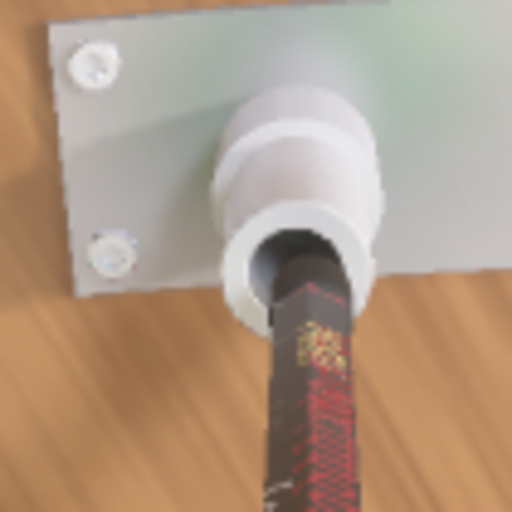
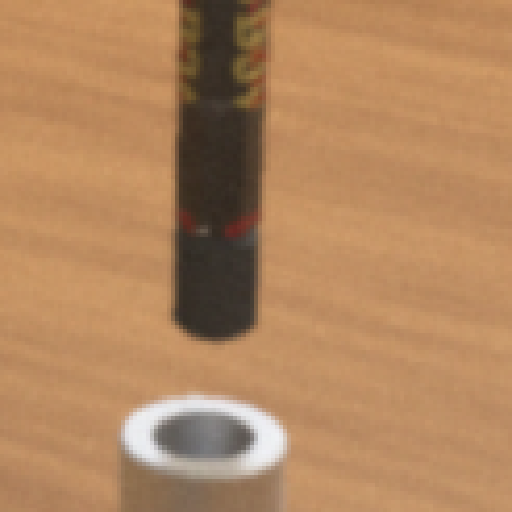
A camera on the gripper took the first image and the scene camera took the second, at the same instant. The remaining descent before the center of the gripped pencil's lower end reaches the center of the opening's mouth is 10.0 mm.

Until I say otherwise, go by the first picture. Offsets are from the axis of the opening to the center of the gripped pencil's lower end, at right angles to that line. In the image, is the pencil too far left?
No

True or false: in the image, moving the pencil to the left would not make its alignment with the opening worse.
True

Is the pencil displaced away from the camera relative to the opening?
No

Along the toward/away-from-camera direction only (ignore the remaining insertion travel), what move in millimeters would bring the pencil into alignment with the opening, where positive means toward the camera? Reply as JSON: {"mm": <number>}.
{"mm": -1}
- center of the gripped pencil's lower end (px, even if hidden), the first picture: (311, 291)
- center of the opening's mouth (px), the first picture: (295, 274)
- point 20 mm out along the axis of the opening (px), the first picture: (295, 333)
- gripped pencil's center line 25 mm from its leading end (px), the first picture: (312, 373)
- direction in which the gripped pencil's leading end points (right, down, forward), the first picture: [0.02, -0.49, 0.87]
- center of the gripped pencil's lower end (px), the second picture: (214, 328)
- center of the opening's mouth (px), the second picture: (203, 434)
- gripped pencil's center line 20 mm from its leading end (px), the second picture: (220, 124)
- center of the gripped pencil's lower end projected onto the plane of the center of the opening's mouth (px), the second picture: (211, 426)
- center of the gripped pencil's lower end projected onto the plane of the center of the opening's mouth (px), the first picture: (311, 263)
